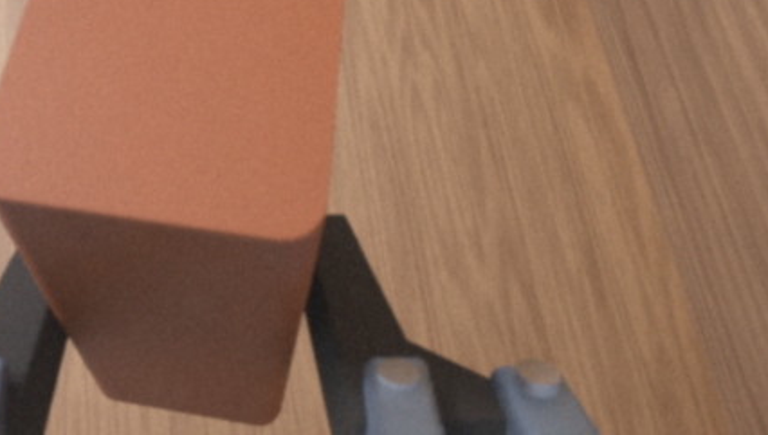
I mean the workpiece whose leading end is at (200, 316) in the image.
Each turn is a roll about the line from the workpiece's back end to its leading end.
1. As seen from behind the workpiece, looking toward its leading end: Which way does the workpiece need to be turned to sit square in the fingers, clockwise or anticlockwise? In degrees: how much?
anticlockwise, 10°
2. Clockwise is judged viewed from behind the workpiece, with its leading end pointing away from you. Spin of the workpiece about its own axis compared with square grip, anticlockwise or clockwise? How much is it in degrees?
clockwise, 10°
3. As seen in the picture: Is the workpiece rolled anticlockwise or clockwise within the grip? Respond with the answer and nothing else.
clockwise
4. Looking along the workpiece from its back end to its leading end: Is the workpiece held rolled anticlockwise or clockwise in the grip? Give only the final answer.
clockwise
